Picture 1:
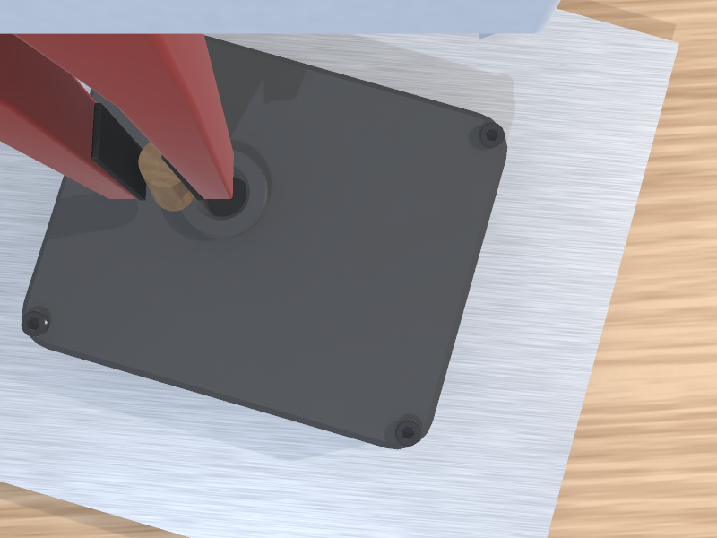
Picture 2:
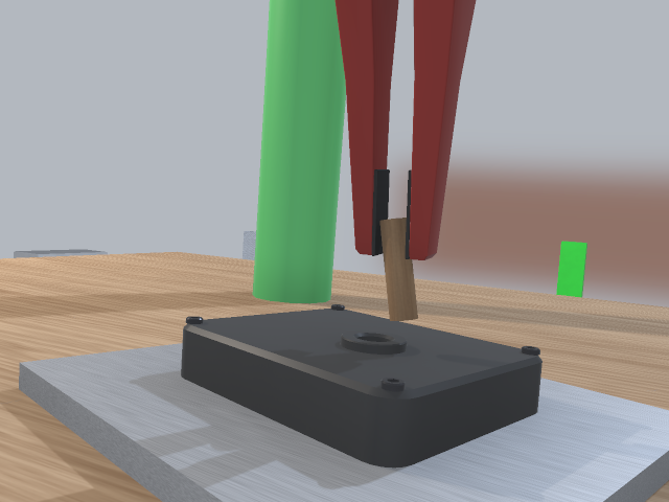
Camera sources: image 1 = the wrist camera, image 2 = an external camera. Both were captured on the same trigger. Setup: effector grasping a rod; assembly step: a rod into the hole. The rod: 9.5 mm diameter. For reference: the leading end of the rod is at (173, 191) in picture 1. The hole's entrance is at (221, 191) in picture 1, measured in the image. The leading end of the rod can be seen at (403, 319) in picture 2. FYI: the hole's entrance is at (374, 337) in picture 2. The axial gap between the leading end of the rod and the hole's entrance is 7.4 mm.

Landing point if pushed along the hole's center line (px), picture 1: (181, 196)
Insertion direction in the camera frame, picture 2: [-0.07, 1.00, 0.07]
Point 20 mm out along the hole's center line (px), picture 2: (378, 278)
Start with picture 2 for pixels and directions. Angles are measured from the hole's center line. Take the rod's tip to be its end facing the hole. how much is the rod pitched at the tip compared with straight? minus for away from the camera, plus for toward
+4°
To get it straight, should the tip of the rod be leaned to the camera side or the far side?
Lean it 4° to the far side.
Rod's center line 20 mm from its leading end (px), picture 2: (397, 259)
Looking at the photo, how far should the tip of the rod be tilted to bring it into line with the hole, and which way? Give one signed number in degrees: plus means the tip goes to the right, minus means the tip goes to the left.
-10°
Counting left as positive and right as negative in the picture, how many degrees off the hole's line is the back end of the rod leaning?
10°
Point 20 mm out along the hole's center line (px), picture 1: (204, 176)
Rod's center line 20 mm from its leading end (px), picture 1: (168, 175)
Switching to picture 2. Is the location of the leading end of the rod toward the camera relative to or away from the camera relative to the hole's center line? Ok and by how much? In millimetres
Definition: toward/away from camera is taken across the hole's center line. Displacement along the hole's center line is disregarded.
2.7 mm toward
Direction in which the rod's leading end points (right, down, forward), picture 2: [0.10, 0.99, -0.03]
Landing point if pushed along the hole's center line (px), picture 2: (402, 341)
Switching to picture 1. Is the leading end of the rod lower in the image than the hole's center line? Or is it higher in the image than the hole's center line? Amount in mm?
1.2 mm lower
